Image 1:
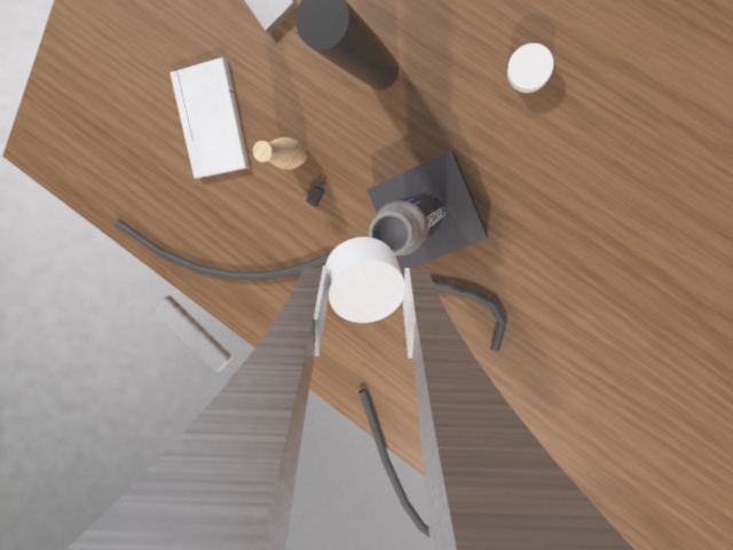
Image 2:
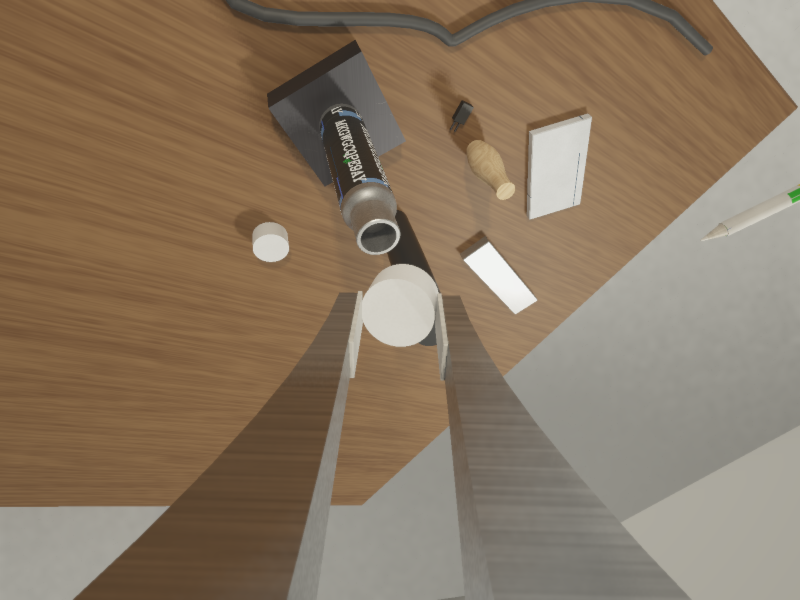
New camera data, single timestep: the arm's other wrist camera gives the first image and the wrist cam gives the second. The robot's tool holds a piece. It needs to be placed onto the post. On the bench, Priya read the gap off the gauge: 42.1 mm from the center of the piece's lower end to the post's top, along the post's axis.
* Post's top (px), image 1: (389, 234)
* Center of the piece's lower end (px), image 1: (361, 267)
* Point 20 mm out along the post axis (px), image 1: (378, 240)
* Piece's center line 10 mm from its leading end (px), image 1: (365, 284)
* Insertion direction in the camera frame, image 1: [0.26, -0.20, 0.94]
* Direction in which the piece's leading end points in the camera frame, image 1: [-0.15, -0.56, 0.81]
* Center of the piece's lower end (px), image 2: (404, 296)
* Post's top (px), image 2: (378, 237)
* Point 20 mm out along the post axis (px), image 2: (389, 268)
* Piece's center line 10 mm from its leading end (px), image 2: (399, 308)
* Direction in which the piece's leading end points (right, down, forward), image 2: [0.17, -0.40, 0.90]
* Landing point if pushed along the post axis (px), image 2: (380, 225)
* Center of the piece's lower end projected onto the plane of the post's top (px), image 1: (387, 249)
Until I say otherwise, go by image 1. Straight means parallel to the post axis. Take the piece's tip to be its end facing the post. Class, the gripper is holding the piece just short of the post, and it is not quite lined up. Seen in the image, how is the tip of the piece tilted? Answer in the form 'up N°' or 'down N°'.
up 22°
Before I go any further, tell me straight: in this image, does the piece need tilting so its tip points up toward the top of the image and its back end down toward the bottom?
No
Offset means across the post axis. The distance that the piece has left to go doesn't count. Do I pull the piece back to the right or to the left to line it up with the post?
right
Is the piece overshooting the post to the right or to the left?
left
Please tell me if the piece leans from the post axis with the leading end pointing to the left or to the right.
Left
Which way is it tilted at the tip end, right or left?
left
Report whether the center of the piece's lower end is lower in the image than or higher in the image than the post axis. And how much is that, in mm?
Lower, 6.3 mm
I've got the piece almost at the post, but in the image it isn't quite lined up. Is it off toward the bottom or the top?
bottom
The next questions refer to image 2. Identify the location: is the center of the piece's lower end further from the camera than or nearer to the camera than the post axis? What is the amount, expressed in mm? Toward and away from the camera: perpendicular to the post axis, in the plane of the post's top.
Nearer, 6.0 mm
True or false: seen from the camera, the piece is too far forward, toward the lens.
True
